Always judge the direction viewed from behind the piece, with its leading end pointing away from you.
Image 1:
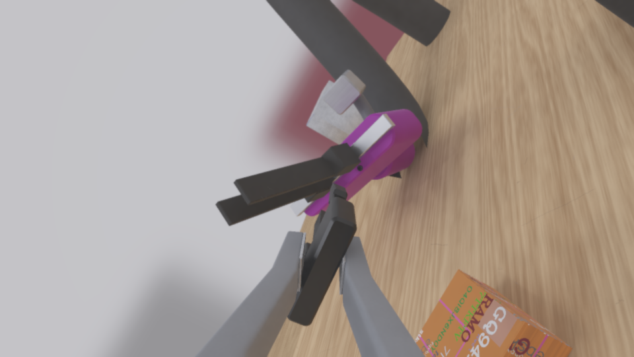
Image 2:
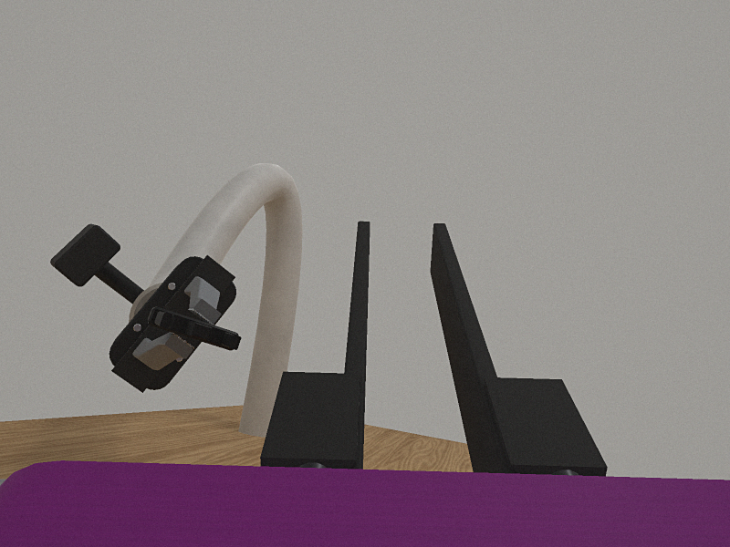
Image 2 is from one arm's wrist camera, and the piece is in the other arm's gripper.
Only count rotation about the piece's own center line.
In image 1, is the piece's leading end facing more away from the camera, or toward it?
Away

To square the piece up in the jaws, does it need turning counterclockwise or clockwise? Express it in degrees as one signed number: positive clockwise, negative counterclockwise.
-19
